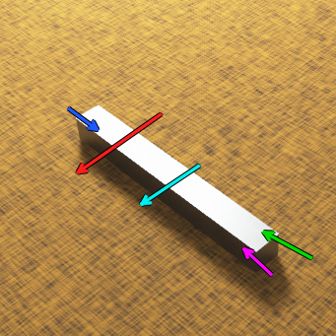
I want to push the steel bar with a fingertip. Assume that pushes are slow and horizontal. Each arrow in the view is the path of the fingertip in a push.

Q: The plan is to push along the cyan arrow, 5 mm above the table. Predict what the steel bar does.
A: It slides, and turns counterclockwise by about 15° (seen from above).
